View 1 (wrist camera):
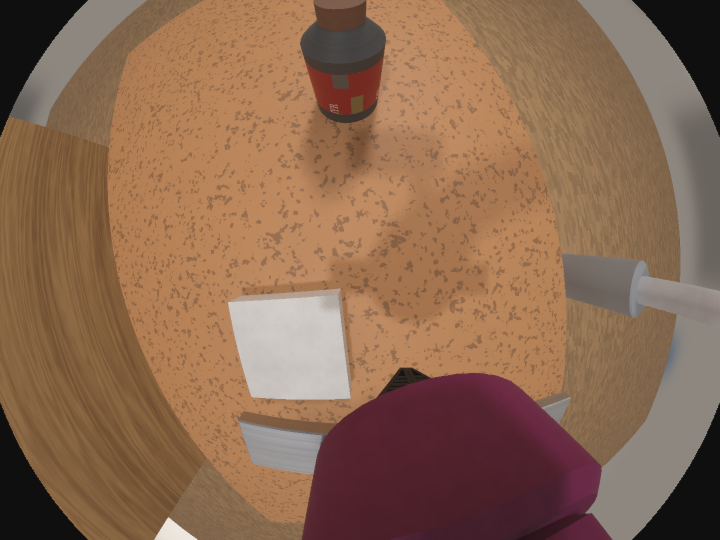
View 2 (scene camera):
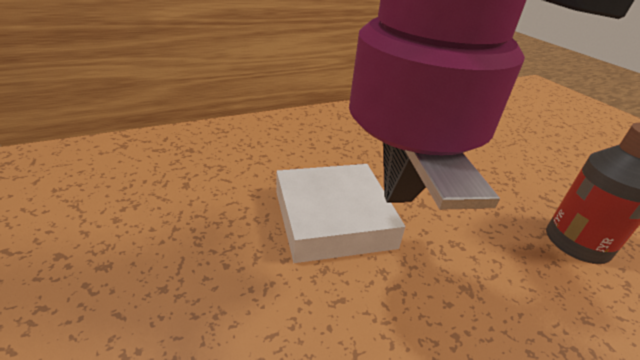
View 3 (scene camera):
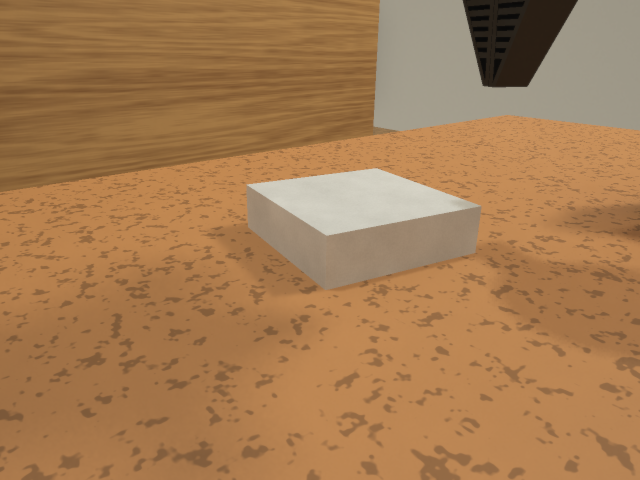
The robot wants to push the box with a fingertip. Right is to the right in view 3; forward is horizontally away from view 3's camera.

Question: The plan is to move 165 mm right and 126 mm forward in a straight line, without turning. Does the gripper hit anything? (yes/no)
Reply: yes
